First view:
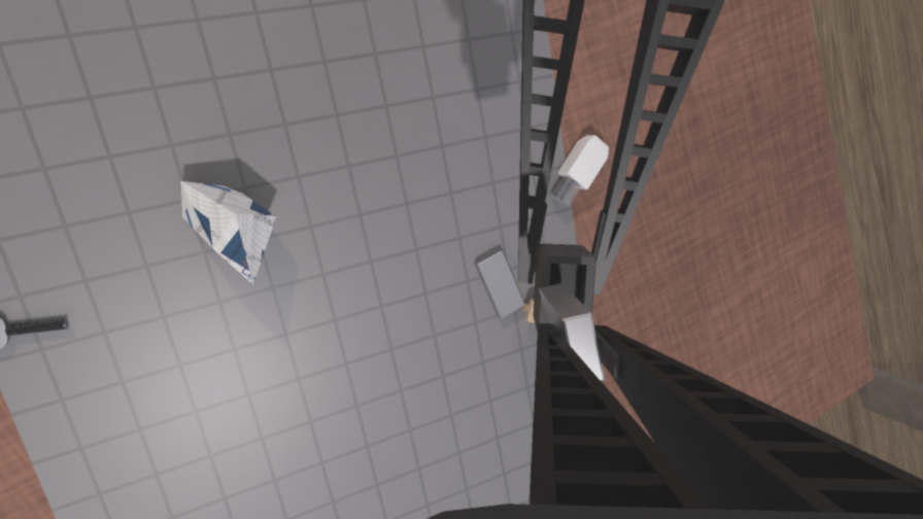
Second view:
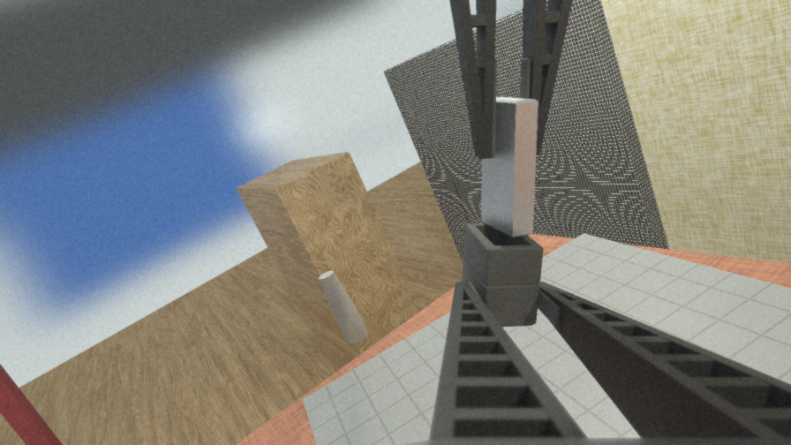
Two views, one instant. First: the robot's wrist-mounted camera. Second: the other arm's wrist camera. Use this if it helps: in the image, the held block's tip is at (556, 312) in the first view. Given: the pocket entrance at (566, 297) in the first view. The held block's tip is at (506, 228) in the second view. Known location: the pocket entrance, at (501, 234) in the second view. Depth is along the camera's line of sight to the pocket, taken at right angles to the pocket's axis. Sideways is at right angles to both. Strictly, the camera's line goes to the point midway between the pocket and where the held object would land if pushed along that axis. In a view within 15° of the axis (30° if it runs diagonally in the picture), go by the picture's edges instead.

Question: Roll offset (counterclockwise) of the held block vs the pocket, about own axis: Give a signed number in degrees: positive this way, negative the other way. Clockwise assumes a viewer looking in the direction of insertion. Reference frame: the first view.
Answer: 15
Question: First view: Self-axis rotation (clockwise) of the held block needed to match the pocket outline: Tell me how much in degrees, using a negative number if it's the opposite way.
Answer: 15
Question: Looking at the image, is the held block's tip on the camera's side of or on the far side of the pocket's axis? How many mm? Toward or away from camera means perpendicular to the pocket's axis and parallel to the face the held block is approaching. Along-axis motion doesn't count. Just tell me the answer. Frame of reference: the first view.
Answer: 2.9 mm to the far side
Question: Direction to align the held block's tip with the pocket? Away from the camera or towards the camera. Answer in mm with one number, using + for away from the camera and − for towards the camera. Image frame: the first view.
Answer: -2.9
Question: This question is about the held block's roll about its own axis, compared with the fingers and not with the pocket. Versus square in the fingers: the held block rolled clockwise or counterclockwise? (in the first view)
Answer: counterclockwise
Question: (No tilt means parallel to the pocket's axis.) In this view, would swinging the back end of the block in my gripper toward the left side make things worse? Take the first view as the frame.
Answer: No
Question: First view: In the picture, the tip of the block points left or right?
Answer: left
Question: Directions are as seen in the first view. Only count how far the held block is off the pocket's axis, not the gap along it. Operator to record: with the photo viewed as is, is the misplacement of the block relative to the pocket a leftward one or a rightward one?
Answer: Leftward
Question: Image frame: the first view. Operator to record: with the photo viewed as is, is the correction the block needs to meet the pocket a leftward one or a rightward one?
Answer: Rightward
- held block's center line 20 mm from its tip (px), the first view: (568, 328)
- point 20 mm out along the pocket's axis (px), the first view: (575, 314)
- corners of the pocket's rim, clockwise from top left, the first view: (550, 263), (587, 264), (582, 331), (546, 329)
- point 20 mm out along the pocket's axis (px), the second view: (506, 171)
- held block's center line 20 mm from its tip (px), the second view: (507, 167)
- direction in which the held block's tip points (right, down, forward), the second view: [0.05, 0.95, 0.30]
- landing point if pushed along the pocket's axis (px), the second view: (506, 230)
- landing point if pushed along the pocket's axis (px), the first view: (555, 312)
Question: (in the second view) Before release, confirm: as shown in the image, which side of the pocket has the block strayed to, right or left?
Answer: Right
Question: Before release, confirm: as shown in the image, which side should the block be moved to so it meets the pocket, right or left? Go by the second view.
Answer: Left
